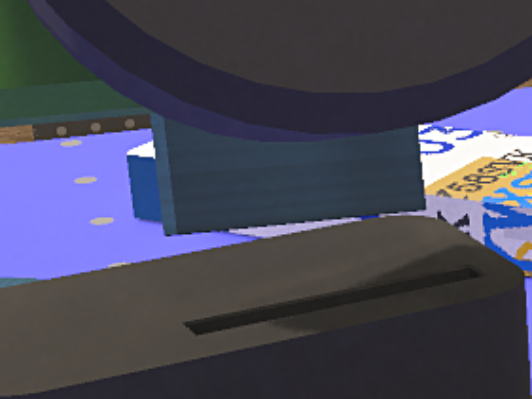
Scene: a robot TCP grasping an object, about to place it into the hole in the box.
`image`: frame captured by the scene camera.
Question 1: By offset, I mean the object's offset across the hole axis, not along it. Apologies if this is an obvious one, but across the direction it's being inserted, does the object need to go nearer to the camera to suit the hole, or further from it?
nearer
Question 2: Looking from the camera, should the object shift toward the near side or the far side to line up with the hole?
Near side
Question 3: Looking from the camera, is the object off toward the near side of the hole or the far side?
Far side
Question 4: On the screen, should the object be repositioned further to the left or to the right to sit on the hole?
It should be repositioned further to the right.
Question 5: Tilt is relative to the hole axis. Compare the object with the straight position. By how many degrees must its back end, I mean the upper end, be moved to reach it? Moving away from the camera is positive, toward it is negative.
-17°
